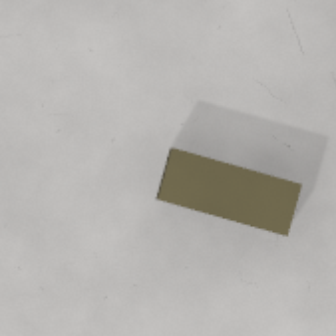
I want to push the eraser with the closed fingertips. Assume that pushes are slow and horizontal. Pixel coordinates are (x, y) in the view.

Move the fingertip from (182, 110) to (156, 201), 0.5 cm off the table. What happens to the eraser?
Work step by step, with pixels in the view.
In the view, it goes mostly down.
The center of mass is at (228, 191).
The push's line passes left of the center of mass.
Pushing down, left of the center of mass, turns it counterclockwise.
Answer: It slides, and turns counterclockwise by about 45° (seen from above).
